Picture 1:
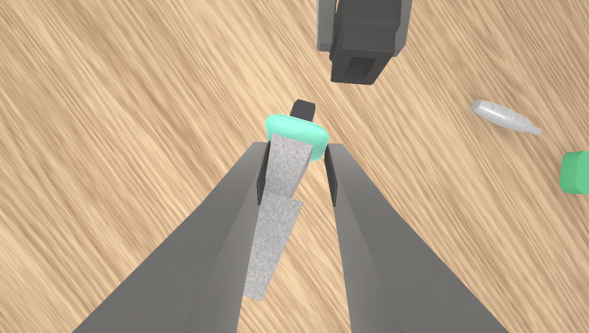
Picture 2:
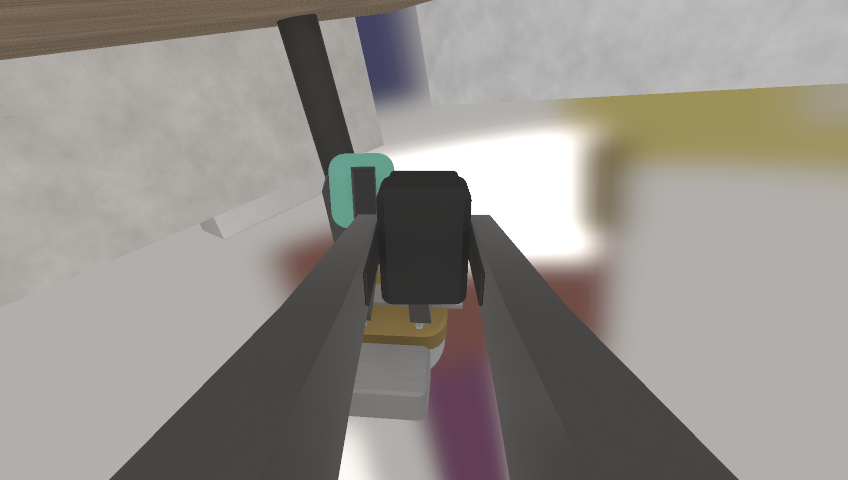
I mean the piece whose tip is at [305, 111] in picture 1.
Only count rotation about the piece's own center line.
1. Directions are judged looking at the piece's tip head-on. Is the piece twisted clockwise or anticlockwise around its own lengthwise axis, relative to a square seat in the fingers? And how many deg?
2° anticlockwise
